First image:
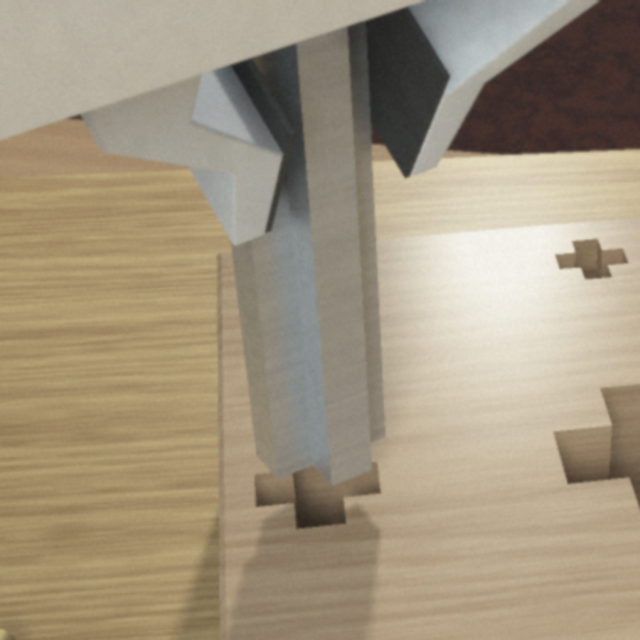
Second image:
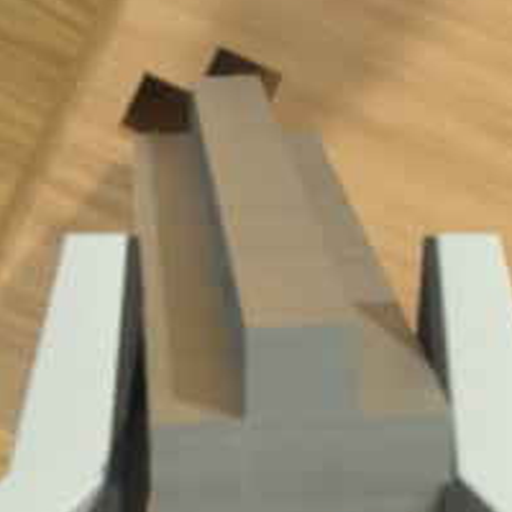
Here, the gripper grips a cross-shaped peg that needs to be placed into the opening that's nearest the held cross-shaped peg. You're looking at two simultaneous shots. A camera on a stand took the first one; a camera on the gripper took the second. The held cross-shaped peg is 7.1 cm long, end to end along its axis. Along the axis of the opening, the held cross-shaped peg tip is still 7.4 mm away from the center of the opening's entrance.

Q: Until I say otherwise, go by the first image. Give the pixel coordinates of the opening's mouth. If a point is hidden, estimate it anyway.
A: (317, 483)
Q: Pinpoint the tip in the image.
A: (321, 445)
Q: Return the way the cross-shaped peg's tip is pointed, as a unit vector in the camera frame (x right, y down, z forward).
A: [-0.04, 0.78, 0.62]
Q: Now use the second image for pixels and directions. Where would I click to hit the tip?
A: (225, 165)
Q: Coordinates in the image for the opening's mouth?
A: (212, 140)
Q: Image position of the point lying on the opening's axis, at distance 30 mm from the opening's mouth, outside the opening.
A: (214, 237)
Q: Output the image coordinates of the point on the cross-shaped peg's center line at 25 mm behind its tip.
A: (244, 240)
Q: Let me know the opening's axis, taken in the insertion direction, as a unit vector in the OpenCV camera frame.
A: [-0.04, -0.17, 0.98]
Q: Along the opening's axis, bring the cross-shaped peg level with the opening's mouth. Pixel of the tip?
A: (224, 144)
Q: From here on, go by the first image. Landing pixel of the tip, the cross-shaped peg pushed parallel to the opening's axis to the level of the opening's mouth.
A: (326, 482)
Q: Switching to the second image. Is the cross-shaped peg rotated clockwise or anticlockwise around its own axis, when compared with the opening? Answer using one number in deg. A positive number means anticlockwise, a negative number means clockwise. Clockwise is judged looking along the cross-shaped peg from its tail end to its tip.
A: 26
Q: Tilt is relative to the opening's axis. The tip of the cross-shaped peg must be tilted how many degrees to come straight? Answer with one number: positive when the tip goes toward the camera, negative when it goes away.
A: +2°
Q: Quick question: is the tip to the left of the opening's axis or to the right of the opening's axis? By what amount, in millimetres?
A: 1.2 mm right
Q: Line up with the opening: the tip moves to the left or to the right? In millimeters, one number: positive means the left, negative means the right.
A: 1.2
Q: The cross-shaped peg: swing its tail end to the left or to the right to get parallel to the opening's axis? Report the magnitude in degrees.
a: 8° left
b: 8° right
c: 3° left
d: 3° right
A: c
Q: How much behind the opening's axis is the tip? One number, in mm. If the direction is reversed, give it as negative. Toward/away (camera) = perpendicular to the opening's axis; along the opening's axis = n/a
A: 0.5
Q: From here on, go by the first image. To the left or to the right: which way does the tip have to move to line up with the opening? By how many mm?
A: 1.3 mm left
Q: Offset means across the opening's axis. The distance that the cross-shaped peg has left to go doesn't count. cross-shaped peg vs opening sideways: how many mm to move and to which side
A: 1.3 mm, left
